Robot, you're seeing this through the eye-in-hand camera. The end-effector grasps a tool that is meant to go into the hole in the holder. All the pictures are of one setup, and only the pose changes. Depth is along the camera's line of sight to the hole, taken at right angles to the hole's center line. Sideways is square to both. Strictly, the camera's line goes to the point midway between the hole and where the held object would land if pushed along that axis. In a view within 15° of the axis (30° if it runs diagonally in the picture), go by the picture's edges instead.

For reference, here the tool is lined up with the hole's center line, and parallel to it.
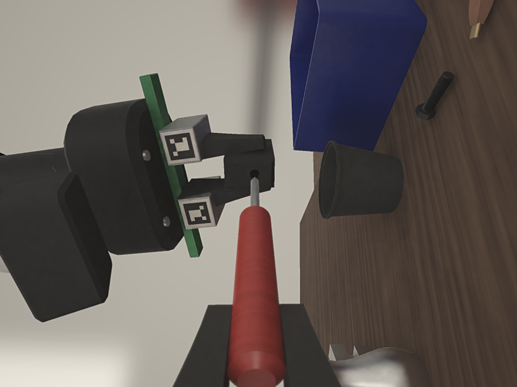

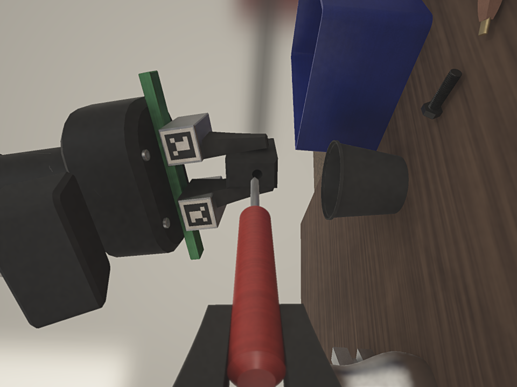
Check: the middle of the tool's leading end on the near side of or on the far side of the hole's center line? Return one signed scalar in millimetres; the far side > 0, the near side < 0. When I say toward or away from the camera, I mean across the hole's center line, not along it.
1

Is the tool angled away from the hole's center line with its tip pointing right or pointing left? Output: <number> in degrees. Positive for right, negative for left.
0

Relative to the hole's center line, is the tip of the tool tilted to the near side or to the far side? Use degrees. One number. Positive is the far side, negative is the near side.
0

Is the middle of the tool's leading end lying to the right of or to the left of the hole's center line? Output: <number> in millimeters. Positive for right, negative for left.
-1
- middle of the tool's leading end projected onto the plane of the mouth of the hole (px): (254, 177)
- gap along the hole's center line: 0 mm

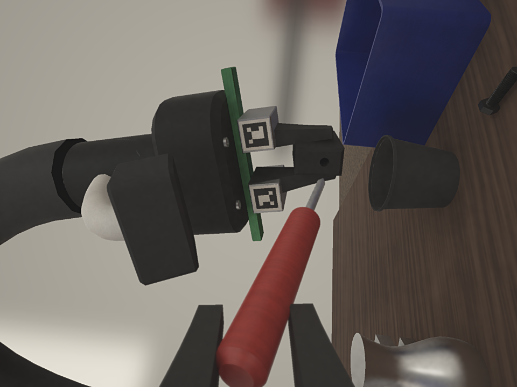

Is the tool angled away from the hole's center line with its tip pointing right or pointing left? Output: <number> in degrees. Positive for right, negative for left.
15

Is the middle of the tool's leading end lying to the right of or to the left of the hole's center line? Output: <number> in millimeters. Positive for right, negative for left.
-3
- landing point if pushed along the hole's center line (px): (318, 163)
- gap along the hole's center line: 20 mm

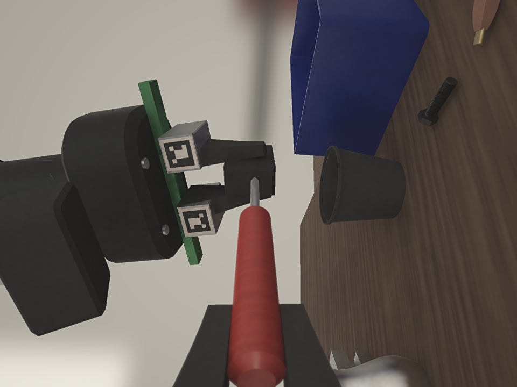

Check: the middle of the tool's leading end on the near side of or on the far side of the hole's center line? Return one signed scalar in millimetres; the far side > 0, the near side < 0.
-2

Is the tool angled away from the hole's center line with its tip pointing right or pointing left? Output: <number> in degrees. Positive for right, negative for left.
0

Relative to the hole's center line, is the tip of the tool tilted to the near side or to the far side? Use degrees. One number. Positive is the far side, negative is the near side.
0

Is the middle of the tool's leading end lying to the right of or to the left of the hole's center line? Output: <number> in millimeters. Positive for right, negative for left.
0
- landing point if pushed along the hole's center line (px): (254, 177)
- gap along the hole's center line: 1 mm

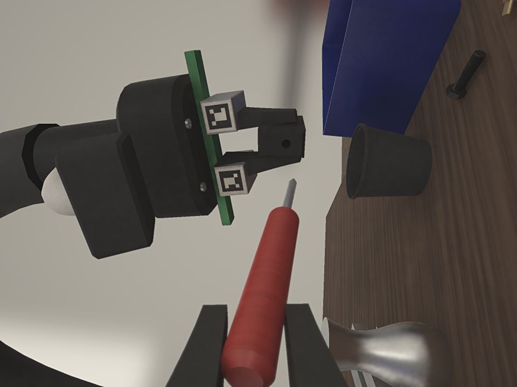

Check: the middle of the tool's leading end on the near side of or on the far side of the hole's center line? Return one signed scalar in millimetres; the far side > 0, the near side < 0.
10

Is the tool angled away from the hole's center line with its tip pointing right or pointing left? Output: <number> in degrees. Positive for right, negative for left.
6

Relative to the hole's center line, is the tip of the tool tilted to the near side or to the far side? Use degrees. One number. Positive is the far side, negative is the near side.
1

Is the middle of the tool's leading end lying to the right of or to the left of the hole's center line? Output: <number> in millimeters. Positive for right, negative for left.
3
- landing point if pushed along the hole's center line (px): (292, 162)
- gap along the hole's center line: 22 mm

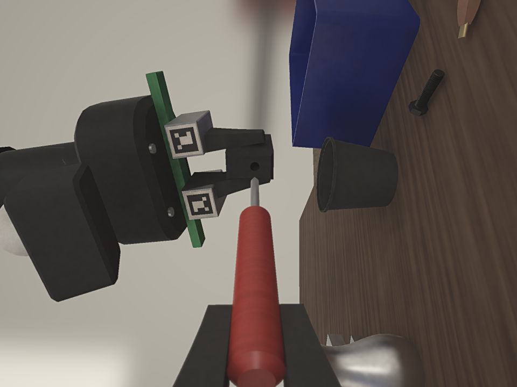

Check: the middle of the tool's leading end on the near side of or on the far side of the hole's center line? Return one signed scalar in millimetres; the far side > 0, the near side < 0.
0

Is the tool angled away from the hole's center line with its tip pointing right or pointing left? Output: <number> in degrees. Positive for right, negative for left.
0

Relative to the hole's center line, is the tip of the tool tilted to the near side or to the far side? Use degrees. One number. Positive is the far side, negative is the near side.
0

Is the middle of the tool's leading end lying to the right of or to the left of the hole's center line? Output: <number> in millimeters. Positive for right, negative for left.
0
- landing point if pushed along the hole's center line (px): (254, 167)
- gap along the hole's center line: 14 mm

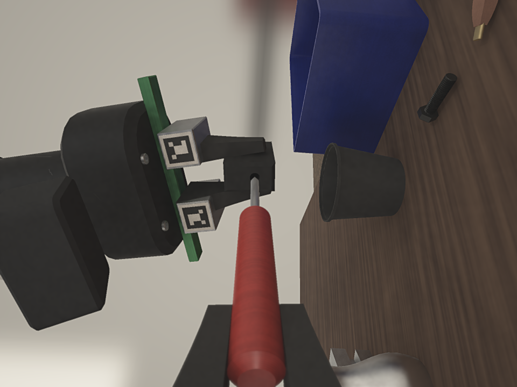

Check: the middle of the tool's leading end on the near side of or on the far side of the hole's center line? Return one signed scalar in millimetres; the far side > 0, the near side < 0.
-1

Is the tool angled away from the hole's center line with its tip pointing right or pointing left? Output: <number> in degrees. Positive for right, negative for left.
0

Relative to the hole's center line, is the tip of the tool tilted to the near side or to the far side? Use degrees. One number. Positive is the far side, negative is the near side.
0

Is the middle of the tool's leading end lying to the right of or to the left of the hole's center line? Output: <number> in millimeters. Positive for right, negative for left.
0
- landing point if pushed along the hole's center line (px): (254, 176)
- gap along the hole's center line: 1 mm
